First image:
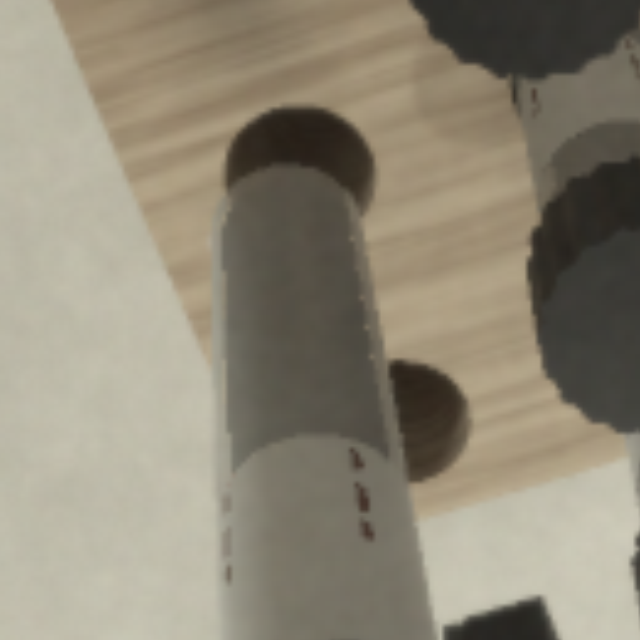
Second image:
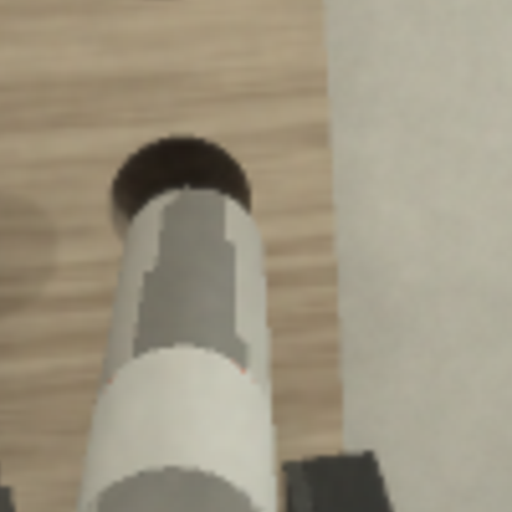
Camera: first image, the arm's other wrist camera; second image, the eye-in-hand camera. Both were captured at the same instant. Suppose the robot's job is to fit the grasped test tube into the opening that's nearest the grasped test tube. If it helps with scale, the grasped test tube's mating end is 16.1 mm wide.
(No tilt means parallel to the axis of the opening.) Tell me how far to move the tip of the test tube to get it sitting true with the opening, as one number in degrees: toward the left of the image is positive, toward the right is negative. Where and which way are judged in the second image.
4°
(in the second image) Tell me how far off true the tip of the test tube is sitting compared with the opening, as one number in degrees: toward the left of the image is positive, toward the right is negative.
-4°
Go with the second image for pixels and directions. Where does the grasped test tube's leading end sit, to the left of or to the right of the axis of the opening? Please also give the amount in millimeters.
1 mm right
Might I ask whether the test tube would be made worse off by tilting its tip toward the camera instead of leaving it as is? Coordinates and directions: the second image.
No
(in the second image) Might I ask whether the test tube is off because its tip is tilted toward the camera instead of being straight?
No
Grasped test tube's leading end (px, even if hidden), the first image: (286, 229)
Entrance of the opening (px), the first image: (299, 176)
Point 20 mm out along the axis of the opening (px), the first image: (291, 252)
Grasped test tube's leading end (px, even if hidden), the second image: (193, 253)
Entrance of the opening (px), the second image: (180, 203)
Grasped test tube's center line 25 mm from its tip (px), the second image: (188, 325)
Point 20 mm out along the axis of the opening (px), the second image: (190, 261)
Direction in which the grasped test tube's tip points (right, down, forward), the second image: [0.08, -0.19, 0.98]
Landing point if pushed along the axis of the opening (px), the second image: (185, 209)
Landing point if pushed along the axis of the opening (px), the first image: (292, 172)
